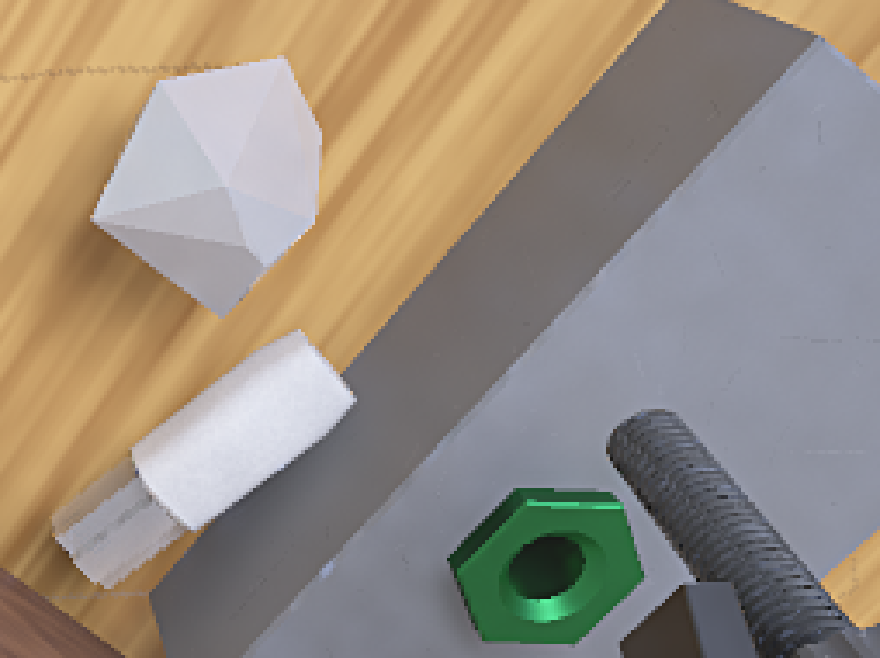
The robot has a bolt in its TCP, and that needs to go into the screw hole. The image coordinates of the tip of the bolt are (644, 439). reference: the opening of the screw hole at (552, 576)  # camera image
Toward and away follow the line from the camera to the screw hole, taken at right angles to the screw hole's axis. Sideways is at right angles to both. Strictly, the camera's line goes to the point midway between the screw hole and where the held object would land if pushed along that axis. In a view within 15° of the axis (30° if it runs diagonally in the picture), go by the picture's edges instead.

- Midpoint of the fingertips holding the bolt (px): (809, 607)
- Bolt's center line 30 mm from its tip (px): (801, 639)
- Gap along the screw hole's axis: 19 mm
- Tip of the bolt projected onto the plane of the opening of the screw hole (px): (563, 359)
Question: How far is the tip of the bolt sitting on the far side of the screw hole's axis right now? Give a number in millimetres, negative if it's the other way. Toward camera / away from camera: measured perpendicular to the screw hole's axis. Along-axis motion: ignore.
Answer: -25
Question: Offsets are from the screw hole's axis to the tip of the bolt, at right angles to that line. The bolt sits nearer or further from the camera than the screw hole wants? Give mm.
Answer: Nearer, 25 mm.
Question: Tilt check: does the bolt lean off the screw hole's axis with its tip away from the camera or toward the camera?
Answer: Toward
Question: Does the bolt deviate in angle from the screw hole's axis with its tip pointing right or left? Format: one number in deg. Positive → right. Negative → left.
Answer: +4.6
